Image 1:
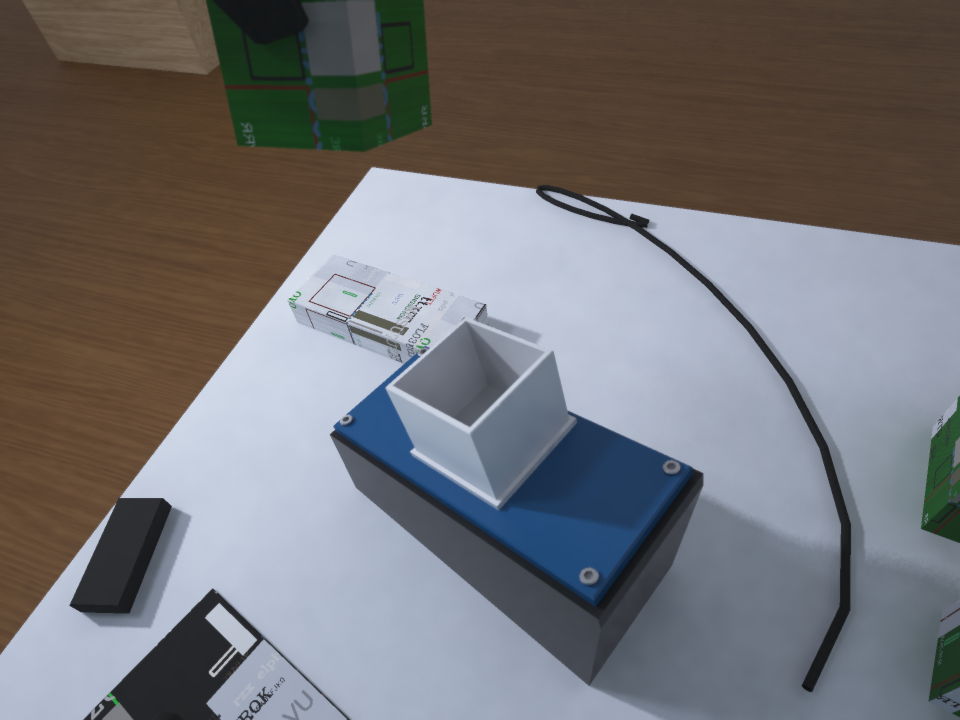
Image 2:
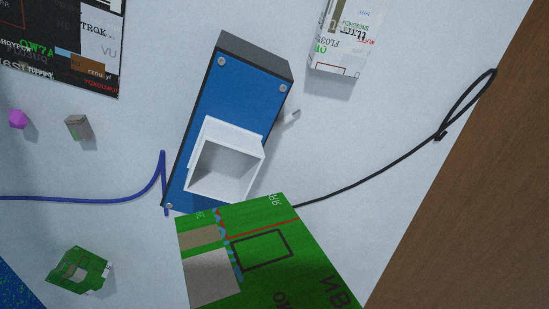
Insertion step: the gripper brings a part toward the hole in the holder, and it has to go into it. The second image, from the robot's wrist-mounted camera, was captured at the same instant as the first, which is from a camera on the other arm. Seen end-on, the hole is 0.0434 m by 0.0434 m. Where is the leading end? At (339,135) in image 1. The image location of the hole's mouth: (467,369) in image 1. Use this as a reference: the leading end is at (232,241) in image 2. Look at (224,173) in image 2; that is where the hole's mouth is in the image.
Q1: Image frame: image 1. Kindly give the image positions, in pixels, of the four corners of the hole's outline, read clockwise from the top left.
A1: (392,385), (465,320), (545,352), (469,427)
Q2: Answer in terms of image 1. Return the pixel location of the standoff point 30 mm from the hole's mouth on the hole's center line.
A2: (445,308)
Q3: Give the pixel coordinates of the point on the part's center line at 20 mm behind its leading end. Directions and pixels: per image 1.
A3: (329,63)
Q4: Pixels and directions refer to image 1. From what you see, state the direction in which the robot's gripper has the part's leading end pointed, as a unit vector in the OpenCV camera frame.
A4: [0.03, 0.87, 0.50]
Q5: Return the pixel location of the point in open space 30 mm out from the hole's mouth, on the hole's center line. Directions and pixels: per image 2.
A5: (223,195)
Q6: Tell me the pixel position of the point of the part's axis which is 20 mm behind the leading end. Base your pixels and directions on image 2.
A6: (248,281)
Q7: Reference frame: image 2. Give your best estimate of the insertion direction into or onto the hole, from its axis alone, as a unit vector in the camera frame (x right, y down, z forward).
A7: [-0.15, -0.42, 0.90]
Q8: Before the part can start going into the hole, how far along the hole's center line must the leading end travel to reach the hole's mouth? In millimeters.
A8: 94 mm
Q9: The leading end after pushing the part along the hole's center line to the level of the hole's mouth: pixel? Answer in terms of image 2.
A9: (230,151)
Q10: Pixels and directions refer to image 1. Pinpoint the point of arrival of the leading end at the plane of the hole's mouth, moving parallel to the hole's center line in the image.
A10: (430,356)
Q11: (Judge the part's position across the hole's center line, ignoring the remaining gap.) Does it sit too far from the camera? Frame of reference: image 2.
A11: No.
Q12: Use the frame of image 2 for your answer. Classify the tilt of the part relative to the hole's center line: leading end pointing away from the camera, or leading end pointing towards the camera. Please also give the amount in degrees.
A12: towards, 7 degrees
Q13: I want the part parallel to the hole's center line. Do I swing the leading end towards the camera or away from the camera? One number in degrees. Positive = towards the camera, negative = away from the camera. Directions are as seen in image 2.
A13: -7
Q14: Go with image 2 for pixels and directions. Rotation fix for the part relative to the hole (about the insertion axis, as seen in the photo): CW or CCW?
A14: CW
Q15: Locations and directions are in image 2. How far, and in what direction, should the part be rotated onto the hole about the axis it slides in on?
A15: 23 degrees clockwise
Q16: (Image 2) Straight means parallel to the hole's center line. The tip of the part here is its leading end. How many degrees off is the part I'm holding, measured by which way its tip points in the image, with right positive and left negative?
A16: -16°
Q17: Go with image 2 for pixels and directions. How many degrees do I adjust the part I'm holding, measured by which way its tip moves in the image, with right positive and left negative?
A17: 16°
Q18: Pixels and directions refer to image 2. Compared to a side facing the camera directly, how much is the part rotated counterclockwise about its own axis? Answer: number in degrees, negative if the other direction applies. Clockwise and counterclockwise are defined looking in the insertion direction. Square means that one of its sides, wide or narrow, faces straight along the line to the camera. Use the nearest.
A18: -13
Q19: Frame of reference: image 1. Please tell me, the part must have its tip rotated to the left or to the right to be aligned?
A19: To the right.
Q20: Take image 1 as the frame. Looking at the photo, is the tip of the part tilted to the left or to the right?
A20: To the left.
